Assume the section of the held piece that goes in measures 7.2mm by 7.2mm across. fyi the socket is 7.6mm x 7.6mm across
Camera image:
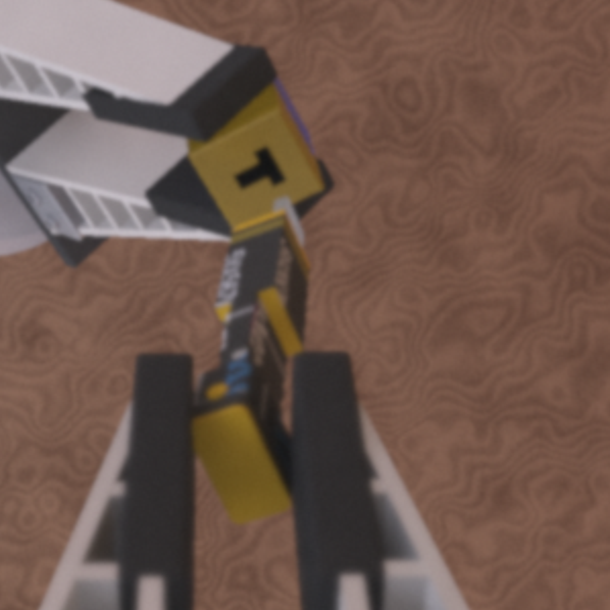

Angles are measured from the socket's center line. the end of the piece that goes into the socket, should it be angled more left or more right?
left
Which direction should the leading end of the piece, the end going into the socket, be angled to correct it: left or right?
left
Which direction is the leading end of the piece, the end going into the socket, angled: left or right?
right
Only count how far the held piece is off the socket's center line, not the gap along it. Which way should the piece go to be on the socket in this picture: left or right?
left
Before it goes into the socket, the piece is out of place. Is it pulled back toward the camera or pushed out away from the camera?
Pushed out
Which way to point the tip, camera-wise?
Toward the camera.
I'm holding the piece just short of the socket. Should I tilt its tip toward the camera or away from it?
Toward the camera.
